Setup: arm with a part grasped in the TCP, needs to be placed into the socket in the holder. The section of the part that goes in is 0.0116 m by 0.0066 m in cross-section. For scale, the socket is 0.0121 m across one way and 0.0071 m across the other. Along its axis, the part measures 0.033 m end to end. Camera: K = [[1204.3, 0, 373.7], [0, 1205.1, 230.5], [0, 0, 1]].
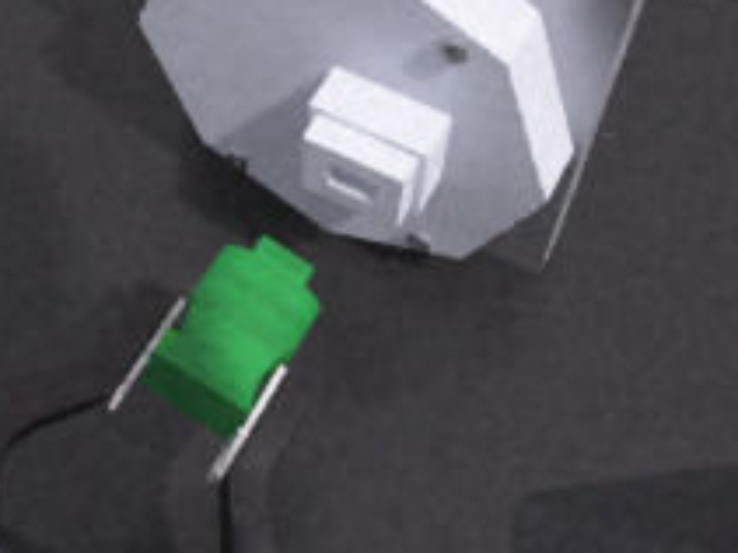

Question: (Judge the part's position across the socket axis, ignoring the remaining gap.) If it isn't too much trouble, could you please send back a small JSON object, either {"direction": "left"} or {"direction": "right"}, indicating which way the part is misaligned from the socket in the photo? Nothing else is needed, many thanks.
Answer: {"direction": "left"}
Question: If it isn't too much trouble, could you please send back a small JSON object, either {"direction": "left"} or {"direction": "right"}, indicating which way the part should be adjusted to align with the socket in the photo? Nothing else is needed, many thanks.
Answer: {"direction": "right"}
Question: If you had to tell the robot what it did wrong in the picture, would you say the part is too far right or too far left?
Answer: I'd say it's too far left.
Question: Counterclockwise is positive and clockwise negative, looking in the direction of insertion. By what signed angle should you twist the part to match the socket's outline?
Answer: +16.0°
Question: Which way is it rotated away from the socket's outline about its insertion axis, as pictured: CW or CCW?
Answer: CW
